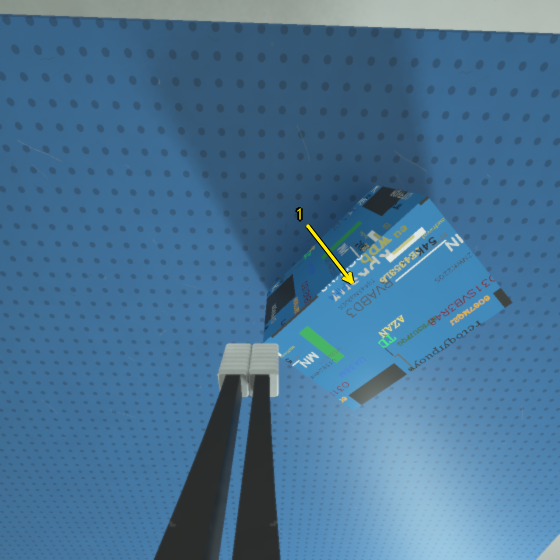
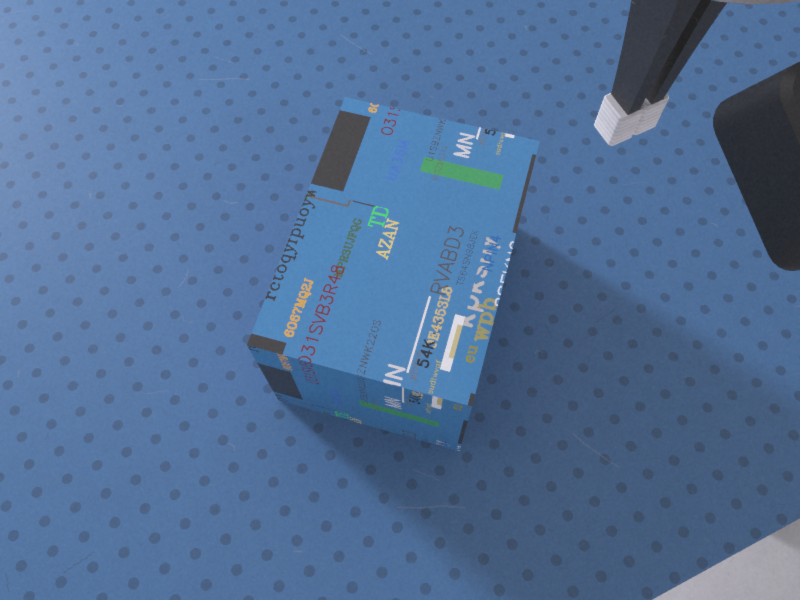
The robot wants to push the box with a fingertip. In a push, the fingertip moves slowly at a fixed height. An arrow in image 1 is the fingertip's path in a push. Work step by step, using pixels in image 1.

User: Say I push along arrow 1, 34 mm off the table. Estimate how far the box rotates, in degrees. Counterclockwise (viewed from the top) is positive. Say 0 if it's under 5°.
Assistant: Center of mass: (364, 295)
Path: (307, 225) to (351, 282)
Looking along the push, its line passes 2 mm right of the center of mass.
That leaves almost no lever to turn it.
Answer: 0
